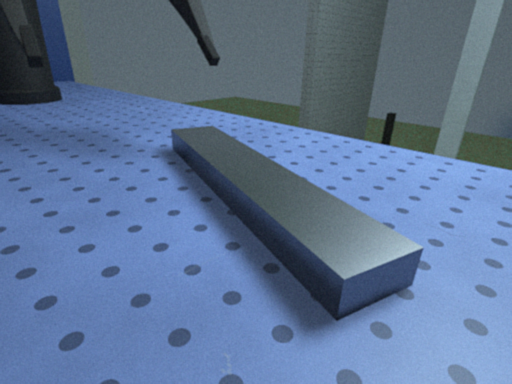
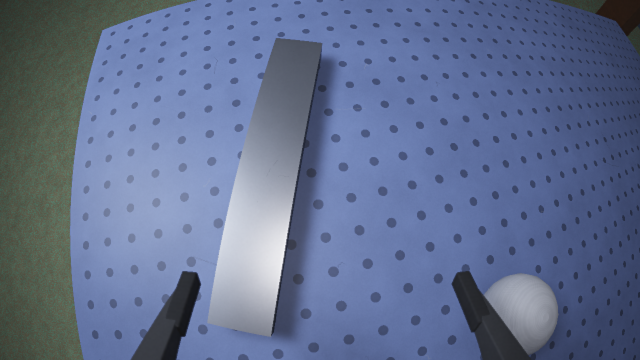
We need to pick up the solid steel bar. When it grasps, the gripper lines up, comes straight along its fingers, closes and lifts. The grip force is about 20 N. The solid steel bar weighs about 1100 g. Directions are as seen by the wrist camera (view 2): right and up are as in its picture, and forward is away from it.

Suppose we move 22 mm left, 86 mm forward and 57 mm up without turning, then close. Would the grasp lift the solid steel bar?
Yes.

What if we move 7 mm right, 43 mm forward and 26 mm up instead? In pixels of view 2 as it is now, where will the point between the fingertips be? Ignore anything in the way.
(340, 208)

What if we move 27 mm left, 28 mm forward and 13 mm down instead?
(273, 289)

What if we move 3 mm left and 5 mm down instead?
(324, 296)

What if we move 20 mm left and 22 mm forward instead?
(285, 267)

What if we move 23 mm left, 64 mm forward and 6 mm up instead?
(288, 238)

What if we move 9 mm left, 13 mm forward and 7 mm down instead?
(309, 288)
